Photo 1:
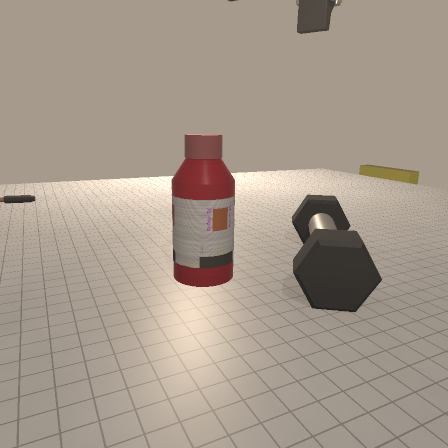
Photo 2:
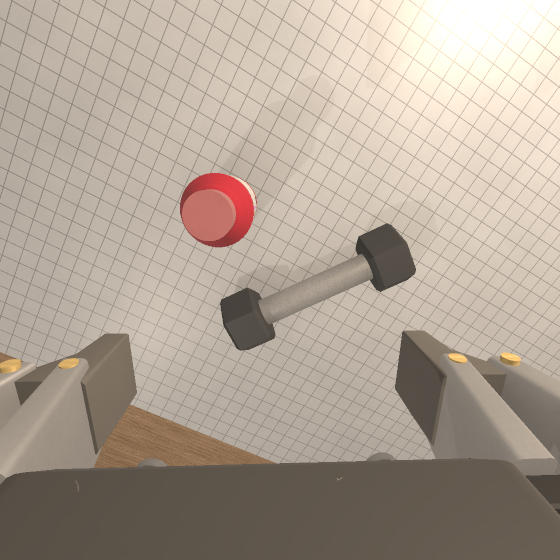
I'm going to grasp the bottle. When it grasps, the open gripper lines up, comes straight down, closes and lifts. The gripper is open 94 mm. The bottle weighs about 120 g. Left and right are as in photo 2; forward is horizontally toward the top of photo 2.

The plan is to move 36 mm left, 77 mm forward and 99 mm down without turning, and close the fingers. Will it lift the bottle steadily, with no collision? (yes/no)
no

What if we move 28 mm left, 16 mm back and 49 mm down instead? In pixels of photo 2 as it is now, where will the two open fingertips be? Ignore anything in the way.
[121, 339] and [304, 337]

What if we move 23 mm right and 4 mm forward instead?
[197, 354] and [461, 350]

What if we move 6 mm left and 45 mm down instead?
[159, 314] and [351, 312]

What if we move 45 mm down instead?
[170, 314] and [362, 312]

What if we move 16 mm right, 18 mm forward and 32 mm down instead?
[196, 286] and [409, 286]

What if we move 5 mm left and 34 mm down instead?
[152, 323] and [358, 321]

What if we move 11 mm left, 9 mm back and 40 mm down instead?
[147, 335] and [341, 333]
